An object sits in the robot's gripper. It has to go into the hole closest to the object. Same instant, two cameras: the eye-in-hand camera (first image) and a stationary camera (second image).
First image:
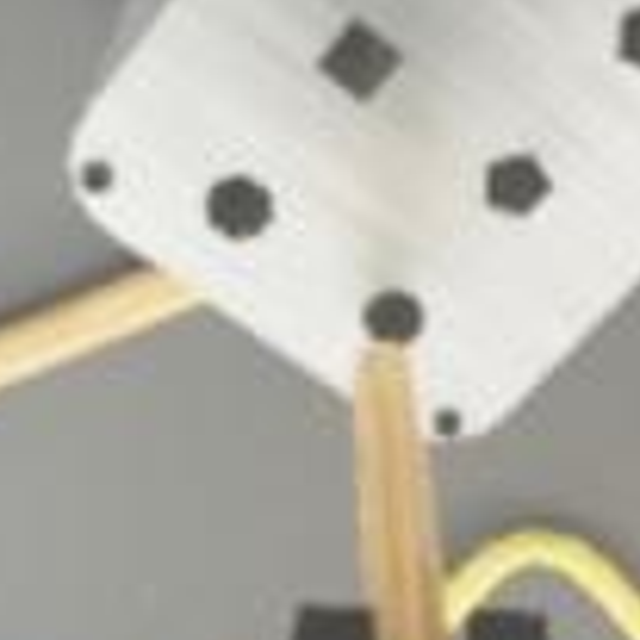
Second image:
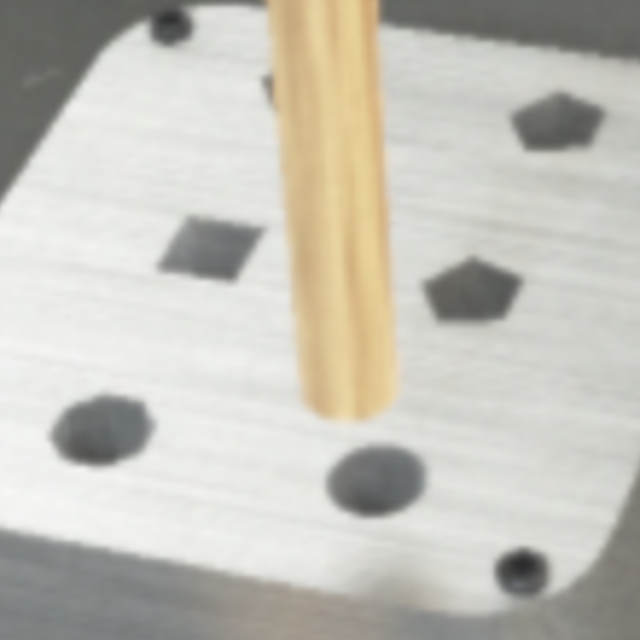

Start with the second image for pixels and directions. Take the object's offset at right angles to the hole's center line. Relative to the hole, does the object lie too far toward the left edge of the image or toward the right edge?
It lies too far toward the left edge.
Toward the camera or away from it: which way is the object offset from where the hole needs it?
Toward
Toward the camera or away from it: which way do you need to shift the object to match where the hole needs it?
Away
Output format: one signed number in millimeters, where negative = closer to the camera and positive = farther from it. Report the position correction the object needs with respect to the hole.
1.2
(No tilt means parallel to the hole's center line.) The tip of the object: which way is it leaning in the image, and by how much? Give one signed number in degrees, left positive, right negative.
3.3°
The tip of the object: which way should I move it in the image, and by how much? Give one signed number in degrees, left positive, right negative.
-3.3°
